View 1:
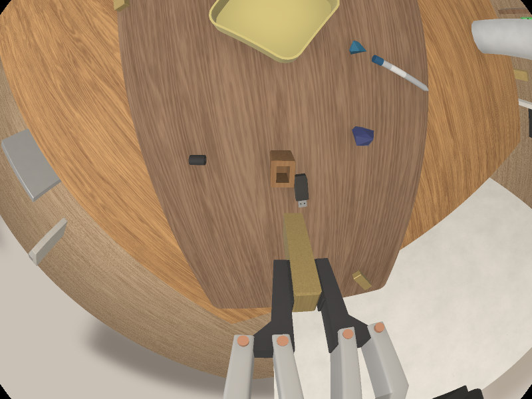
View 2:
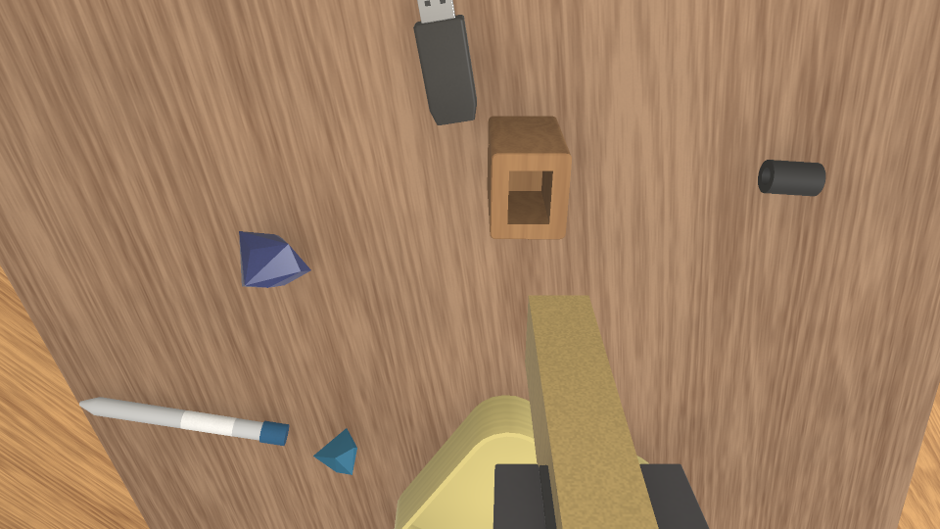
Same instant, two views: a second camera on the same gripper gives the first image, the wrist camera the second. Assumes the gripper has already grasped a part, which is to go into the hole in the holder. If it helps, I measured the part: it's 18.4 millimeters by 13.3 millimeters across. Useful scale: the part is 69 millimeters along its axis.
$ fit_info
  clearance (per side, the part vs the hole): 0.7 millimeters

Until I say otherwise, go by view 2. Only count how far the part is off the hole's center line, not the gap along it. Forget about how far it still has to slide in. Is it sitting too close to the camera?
Yes
